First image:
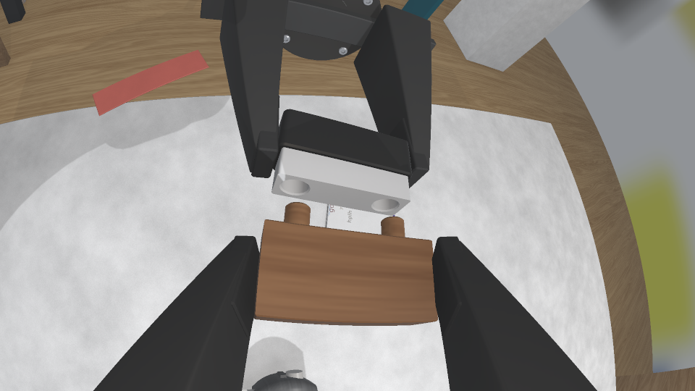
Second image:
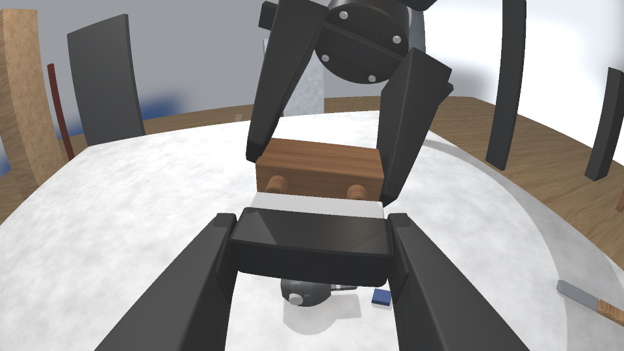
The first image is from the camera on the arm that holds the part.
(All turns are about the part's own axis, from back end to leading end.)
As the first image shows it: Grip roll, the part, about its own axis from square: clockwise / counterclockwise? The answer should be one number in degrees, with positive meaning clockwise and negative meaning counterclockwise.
+18.2
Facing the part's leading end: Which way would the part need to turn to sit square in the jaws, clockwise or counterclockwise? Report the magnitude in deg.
Clockwise, 18.2 degrees
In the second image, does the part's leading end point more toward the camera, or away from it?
Toward
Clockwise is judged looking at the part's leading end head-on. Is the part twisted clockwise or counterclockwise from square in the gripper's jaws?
Counterclockwise
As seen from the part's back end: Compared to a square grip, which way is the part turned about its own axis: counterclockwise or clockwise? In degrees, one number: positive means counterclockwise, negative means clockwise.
-18.2
